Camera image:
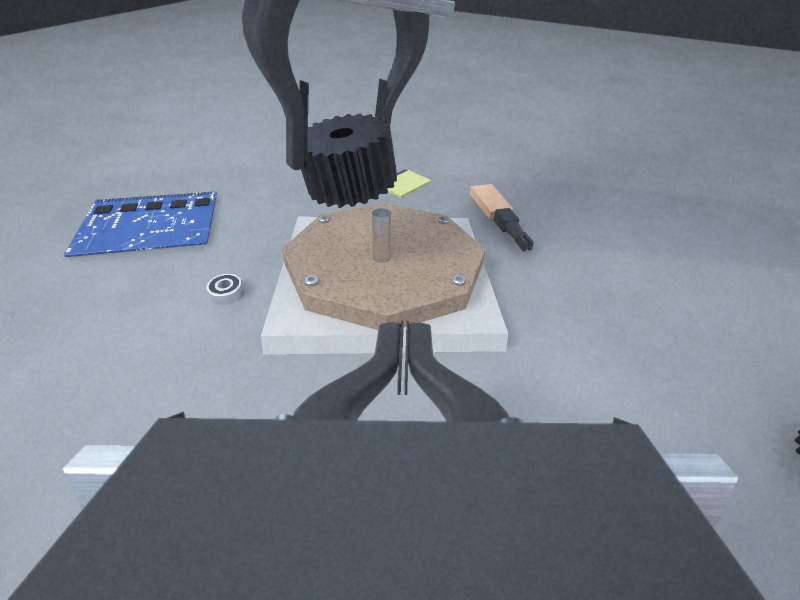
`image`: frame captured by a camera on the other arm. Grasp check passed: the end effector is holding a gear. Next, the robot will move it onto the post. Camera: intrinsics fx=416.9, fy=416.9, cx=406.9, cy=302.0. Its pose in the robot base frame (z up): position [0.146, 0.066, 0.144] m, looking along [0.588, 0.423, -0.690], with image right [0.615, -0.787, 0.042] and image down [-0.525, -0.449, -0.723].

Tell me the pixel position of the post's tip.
(381, 212)
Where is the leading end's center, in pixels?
(352, 182)
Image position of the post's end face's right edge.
(391, 212)
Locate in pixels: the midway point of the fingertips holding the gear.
(341, 159)
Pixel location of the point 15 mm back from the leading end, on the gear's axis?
(345, 149)
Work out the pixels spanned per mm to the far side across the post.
1.0
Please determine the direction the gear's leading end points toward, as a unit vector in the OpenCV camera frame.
[0.12, 0.71, 0.70]
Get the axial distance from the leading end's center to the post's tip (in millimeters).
15.3
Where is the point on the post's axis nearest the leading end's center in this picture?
(381, 181)
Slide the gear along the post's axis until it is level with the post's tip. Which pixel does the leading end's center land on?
(354, 214)
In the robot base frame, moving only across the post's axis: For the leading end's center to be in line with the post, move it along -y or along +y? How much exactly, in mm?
7.8 mm -y
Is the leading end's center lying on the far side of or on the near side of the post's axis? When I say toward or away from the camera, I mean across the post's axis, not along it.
near side
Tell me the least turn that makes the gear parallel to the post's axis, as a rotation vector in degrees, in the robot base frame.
[4, 10, -1]
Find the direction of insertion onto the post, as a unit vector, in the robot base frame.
[-0.06, -0.05, -1.00]
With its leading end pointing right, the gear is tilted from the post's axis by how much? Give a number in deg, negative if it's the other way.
9.4
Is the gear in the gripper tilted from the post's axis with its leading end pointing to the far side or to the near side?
far side
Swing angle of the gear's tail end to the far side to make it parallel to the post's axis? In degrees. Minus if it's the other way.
4.8
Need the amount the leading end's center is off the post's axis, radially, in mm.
12.7
